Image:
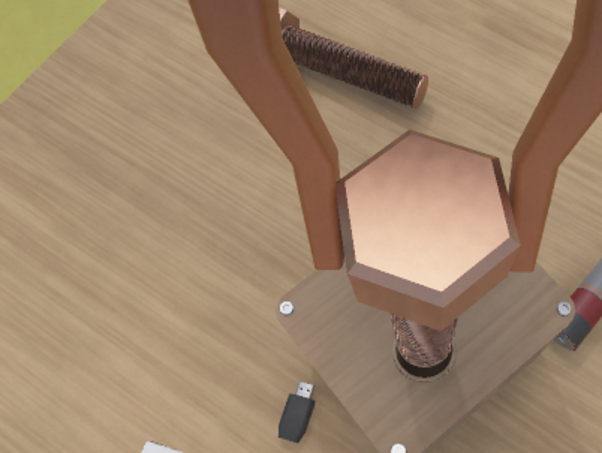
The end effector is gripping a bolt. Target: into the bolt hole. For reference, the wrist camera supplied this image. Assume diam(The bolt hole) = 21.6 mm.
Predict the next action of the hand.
It's lined up and straight, so push it straight in.
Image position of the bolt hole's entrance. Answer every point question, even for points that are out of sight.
[424, 348]
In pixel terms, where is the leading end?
[424, 340]
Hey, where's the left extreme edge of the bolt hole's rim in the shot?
[395, 349]
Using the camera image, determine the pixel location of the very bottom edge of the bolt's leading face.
[424, 366]
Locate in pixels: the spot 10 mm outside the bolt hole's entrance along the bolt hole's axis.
[424, 343]
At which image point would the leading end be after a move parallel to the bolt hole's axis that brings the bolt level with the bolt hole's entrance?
[424, 348]
